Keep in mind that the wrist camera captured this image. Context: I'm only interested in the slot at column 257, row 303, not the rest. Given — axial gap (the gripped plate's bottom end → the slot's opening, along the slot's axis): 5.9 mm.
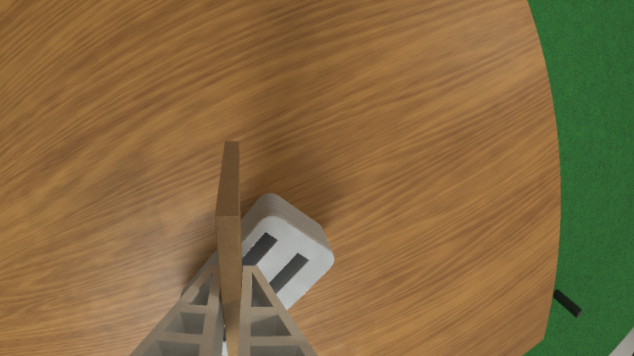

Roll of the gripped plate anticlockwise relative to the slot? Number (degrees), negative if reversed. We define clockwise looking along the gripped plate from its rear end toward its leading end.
+37
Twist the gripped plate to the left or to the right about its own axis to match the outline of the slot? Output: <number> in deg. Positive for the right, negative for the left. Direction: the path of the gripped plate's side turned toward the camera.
+37
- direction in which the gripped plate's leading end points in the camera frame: [-0.05, -0.33, 0.94]
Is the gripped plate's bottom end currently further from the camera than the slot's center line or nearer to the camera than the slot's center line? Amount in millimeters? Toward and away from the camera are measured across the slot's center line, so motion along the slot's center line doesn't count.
nearer, 50.3 mm
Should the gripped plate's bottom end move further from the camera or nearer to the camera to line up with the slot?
further
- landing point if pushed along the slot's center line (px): (235, 214)
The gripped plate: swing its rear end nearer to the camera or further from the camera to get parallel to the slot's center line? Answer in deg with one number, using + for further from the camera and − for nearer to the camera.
-7
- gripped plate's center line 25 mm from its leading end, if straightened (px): (229, 249)
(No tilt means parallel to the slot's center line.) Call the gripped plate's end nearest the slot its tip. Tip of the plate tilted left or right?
Left
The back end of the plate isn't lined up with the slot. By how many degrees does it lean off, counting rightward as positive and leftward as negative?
+3°
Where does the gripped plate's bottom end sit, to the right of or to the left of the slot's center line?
left
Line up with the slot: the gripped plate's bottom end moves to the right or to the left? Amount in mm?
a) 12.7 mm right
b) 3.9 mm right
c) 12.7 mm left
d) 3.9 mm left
a
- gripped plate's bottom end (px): (234, 219)
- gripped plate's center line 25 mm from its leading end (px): (233, 257)
